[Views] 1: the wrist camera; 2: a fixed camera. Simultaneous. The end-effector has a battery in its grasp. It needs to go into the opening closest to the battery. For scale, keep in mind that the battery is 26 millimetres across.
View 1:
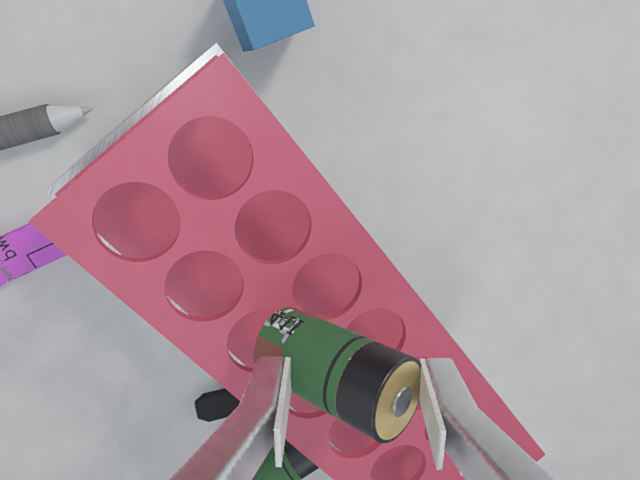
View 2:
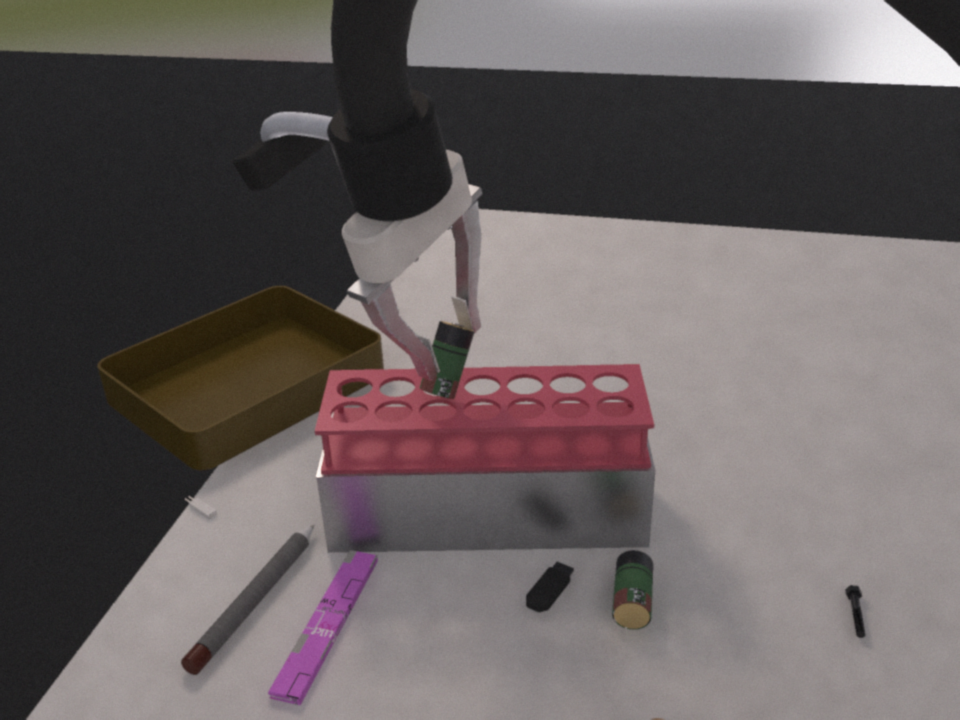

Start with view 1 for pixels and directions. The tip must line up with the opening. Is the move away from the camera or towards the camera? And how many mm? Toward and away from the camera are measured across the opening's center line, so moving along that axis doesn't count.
3.2 mm away
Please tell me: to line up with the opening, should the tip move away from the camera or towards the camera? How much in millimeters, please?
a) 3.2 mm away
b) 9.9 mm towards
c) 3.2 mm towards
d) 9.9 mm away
a
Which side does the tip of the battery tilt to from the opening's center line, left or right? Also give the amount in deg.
32° left
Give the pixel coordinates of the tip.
x=281, y=342
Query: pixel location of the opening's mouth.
x=263, y=342
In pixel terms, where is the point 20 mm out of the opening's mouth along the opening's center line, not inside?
x=272, y=372
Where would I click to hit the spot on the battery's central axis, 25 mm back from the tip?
x=334, y=368
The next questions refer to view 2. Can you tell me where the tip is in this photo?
x=436, y=393
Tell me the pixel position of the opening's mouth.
x=437, y=410
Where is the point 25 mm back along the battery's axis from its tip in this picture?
x=447, y=359
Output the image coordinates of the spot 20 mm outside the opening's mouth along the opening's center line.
x=436, y=386
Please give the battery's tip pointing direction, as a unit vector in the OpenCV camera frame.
[-0.29, 0.95, 0.08]
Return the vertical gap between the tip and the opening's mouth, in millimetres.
9.4
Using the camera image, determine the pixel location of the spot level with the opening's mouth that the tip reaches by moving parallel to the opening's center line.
x=437, y=404
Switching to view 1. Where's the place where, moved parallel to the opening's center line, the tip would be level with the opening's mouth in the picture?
x=276, y=329
